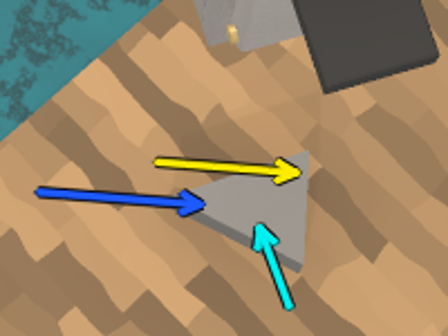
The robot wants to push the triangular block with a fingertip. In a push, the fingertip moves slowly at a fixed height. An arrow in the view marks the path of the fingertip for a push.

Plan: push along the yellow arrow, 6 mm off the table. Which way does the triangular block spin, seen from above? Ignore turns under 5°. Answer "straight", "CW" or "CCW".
CW
